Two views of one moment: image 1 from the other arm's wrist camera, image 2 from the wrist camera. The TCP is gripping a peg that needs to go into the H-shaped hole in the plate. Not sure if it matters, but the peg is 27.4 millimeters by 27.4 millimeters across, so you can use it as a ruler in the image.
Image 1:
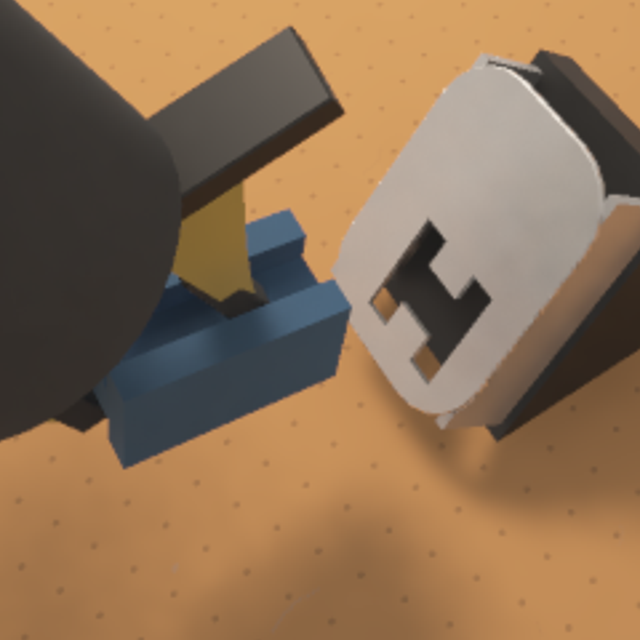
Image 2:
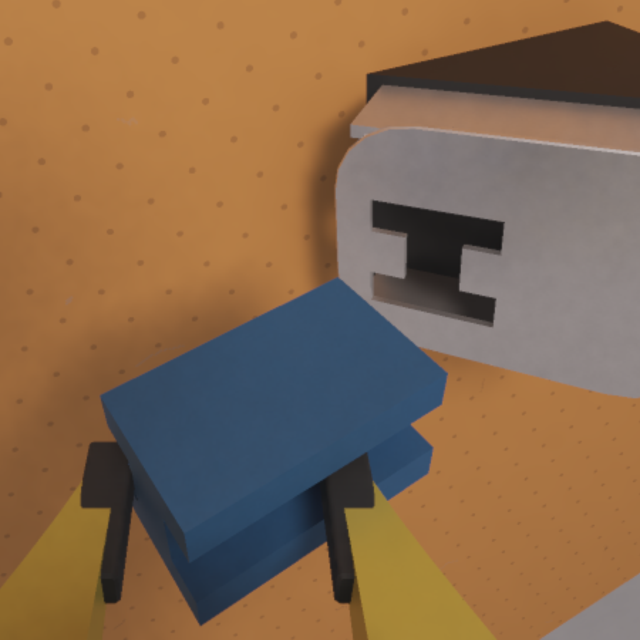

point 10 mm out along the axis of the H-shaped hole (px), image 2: (419, 291)
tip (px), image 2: (383, 374)
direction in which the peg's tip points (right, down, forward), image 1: [0.80, -0.29, 0.52]
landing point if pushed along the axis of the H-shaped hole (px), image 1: (427, 295)
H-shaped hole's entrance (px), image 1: (428, 301)

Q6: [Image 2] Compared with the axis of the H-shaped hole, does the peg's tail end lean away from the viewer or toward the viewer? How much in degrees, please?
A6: away, 10°

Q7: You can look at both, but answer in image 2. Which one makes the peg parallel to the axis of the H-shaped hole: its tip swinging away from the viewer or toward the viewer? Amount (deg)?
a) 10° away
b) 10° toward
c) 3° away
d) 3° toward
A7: a

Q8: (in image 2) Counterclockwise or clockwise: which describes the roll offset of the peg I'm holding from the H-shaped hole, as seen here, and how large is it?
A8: Clockwise, 6°.

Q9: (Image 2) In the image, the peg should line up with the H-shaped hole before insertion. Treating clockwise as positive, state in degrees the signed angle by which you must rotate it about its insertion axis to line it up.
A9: -6°
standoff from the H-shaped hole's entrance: 36.7 mm
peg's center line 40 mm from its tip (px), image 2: (191, 485)

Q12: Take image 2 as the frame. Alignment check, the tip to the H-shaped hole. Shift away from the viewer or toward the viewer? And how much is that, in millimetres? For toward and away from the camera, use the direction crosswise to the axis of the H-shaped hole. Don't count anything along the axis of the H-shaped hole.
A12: away, 1.2 mm

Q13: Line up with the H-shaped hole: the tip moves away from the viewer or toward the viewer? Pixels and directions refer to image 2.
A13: away

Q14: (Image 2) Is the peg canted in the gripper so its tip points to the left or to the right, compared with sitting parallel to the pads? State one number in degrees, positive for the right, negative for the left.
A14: 58
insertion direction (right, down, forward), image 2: [0.47, -0.51, 0.72]
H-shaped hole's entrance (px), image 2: (432, 264)
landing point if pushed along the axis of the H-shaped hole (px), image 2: (436, 261)

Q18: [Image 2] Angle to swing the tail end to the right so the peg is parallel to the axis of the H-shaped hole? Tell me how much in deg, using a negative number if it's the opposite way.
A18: 29

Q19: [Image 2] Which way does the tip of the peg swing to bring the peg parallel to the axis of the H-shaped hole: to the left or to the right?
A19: left
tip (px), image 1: (312, 293)
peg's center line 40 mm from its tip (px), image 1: (132, 365)
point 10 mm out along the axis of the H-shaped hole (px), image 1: (398, 300)
